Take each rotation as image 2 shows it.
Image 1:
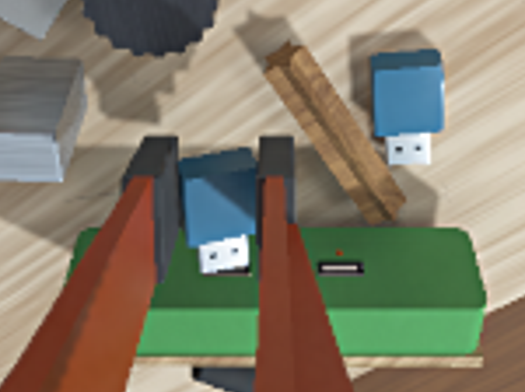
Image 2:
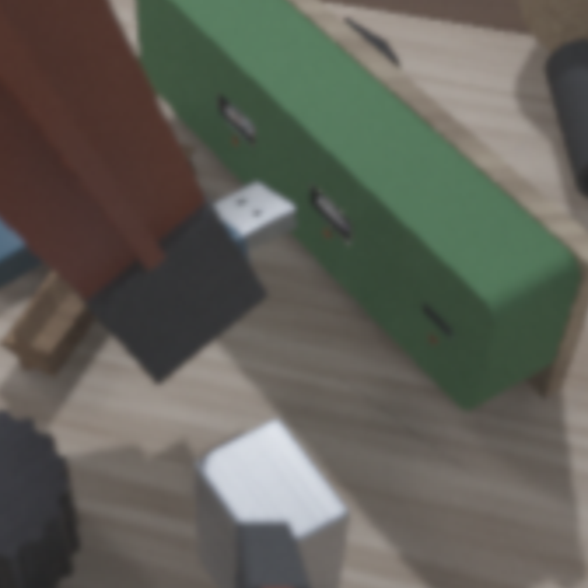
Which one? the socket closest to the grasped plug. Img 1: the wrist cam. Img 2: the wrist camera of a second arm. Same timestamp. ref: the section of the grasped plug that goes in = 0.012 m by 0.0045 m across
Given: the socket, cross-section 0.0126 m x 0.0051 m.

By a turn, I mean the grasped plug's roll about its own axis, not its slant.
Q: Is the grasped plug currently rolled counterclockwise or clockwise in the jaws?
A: Counterclockwise
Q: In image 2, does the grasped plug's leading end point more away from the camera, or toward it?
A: Away
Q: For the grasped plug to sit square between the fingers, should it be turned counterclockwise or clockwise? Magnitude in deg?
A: 16° clockwise
